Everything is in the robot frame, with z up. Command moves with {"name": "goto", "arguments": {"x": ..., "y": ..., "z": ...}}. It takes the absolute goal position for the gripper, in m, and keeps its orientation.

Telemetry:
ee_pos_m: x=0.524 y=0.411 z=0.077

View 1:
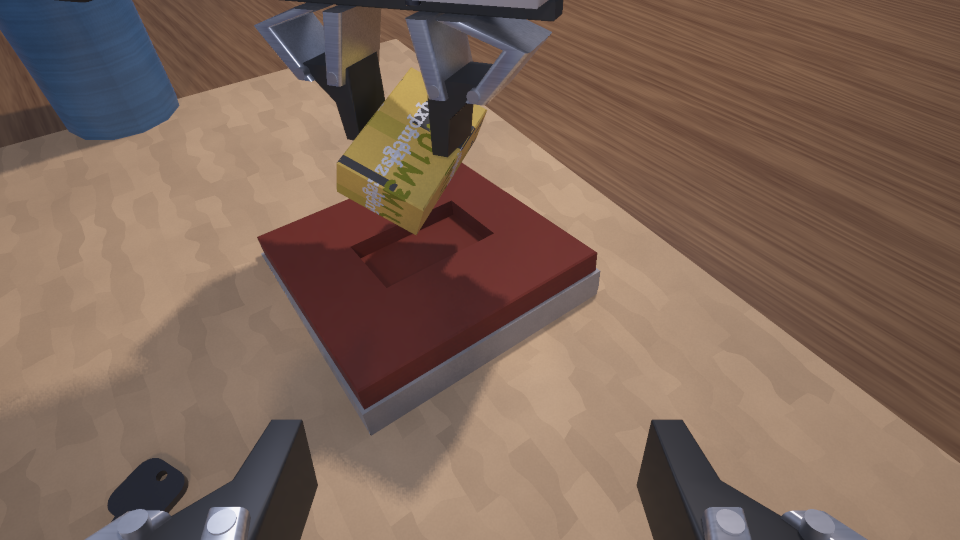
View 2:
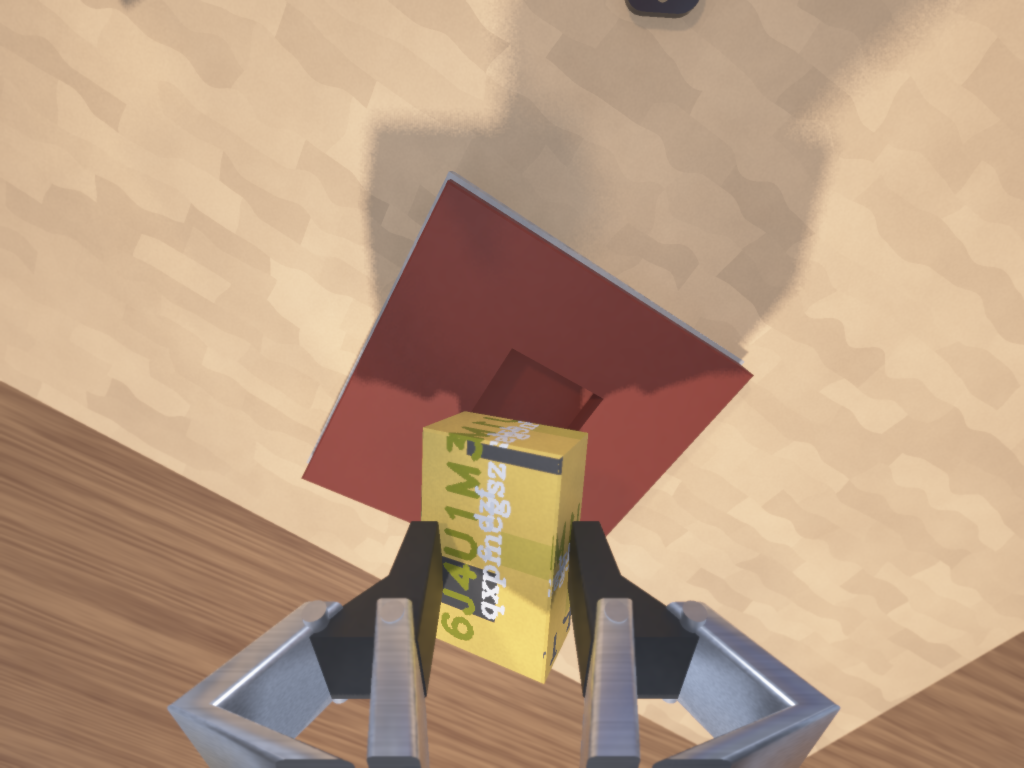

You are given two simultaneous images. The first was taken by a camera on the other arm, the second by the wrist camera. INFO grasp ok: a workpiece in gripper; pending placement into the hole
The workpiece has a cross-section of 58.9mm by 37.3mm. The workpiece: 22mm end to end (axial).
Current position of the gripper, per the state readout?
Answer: x=0.524 y=0.411 z=0.077
